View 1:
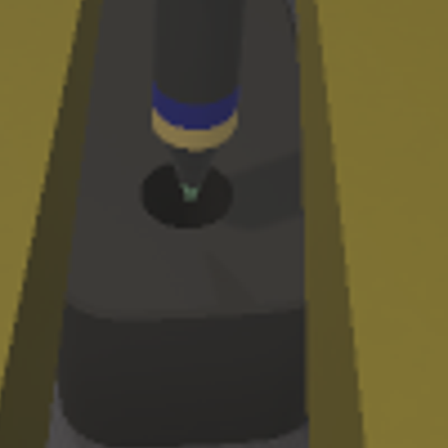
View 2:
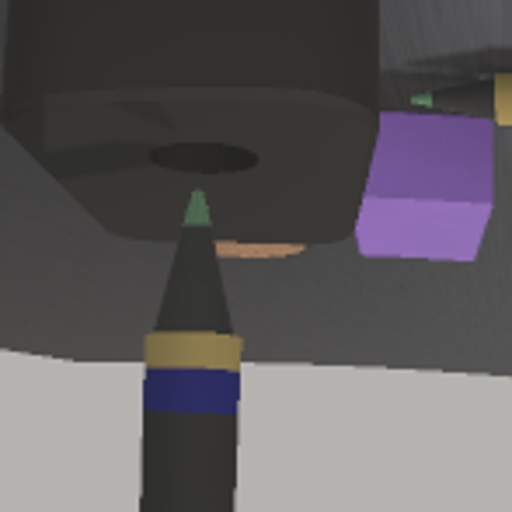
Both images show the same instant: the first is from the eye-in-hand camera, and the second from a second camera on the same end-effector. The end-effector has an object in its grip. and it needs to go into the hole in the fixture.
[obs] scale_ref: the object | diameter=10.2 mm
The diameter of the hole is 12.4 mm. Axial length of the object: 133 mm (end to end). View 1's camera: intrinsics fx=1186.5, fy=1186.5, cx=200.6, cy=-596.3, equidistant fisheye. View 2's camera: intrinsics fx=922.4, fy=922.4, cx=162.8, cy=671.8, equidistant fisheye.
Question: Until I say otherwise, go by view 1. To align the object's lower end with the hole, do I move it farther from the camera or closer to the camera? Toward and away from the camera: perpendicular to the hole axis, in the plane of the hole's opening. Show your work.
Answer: View 1: leading end at x=190, y=197, hole at x=186, y=194
View 2: leading end at x=198, y=191, hole at x=203, y=158
Let g be the gap along the axis, d the offset away from view 1's camera, and s the offset to the right in view 1
s ≈ 0.5 mm
In view 1 it looks -0.4 mm out along the axis: 0.61 g + 0.79 d = -0.4
In view 2 it looks 3.7 mm out along the axis: 0.96 g + 0.3 d = 3.7
Solving: g = 5.3 mm, d = -4.6 mm
Answer: Farther
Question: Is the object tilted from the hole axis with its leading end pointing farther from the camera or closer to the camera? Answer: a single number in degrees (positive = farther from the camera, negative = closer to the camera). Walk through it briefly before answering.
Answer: Leading end at x=190, y=197
30 mm back along its center line: x=197, y=42
If it were straight, that would be at x=197, y=42
The difference has a component of 0.0 px farther from the camera
At about 5.94 px/mm, that's 0.0 / 5.94 = 0.0 mm
Its rear end leans asin(0.0 / 30) = 0° that way
Answer: 0
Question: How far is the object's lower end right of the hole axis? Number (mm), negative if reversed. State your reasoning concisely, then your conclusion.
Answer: Leading end at x=190, y=197, hole at x=186, y=194
Gap along the axis ≈ 5.3 mm
Pushed straight in, it lands at x=189, y=220
Its miss has a component of 3.8 px right
Scale that way ≈ 7.59 px/mm
Offset = 3.8 / 7.59 = 0.5 mm
Answer: 0.5
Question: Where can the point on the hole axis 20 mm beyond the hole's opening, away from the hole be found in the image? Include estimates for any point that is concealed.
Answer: x=190, y=99
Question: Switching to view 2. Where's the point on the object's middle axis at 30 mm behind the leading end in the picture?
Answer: x=189, y=464
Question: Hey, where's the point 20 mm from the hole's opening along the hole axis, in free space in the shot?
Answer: x=198, y=327
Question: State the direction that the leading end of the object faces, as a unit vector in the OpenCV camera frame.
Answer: [0.03, -0.97, -0.25]
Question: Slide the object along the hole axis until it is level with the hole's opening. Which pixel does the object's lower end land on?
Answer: x=199, y=146
